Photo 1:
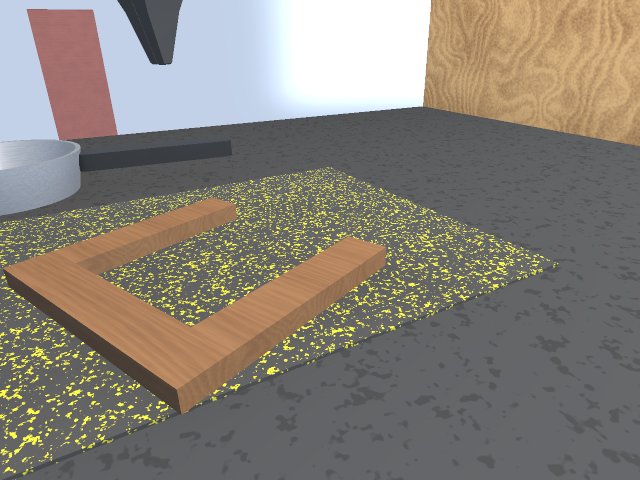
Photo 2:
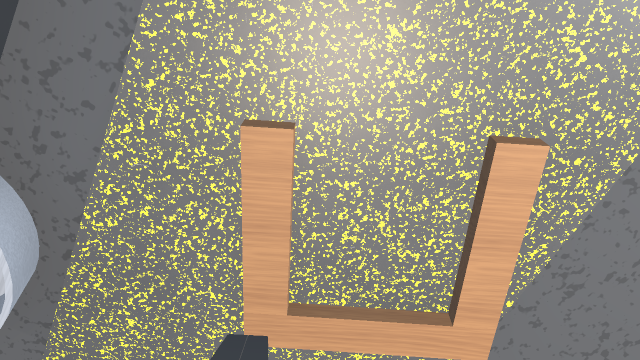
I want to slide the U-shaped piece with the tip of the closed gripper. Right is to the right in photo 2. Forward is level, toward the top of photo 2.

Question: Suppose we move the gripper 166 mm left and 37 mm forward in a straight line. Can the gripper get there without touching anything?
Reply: Yes
